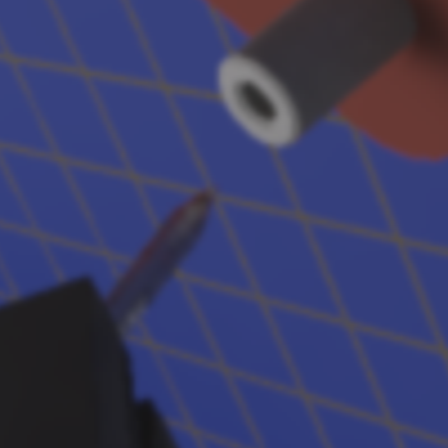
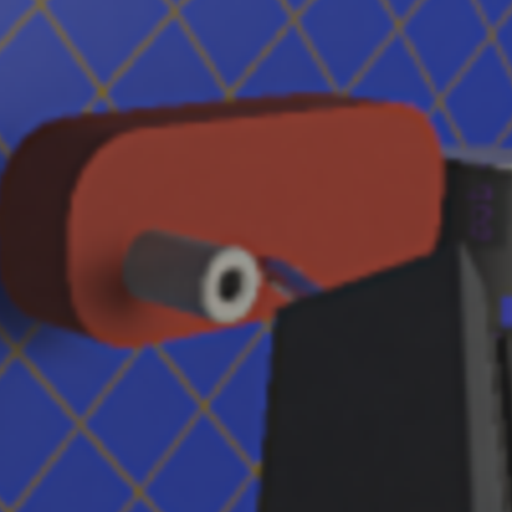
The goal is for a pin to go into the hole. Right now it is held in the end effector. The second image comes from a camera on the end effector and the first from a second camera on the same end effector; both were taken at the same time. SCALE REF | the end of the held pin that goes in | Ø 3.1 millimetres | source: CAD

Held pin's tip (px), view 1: (214, 187)
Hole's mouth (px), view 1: (255, 104)
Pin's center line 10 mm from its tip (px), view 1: (151, 269)
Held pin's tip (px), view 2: (256, 256)
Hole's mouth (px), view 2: (232, 286)
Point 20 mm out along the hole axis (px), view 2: (366, 323)
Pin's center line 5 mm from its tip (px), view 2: (279, 274)
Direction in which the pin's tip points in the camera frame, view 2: [-0.56, -0.38, 0.74]
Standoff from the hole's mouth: 5 mm
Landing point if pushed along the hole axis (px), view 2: (222, 248)
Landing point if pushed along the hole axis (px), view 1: (260, 147)
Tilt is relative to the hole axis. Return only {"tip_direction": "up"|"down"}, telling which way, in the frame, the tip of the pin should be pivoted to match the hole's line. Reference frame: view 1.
{"tip_direction": "down"}
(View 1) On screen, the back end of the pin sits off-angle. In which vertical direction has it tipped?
Down
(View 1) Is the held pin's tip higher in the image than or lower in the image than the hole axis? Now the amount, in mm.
Lower, 3 mm
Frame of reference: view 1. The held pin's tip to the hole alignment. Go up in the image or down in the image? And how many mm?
Up, 3 mm
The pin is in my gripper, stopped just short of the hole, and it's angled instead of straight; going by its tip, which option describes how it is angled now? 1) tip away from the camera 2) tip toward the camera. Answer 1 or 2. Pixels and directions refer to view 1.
1
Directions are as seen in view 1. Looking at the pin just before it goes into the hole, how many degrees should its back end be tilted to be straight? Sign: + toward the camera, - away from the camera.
-13°
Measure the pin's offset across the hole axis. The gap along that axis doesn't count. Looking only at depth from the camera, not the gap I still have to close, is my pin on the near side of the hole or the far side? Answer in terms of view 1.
It's on the far side.
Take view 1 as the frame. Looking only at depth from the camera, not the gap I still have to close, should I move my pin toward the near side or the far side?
Toward the near side.
